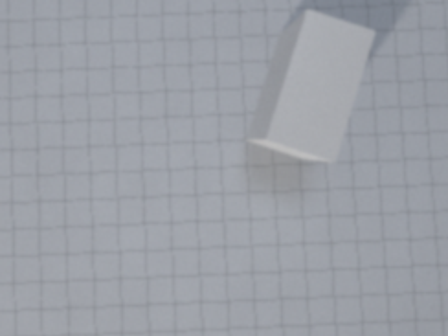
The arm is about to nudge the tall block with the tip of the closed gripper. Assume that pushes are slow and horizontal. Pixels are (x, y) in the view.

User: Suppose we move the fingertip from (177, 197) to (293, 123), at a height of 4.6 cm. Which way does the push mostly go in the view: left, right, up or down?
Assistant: right

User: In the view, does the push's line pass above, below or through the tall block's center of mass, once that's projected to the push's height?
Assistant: Below it

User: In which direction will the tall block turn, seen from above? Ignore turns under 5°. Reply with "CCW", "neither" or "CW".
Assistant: CCW
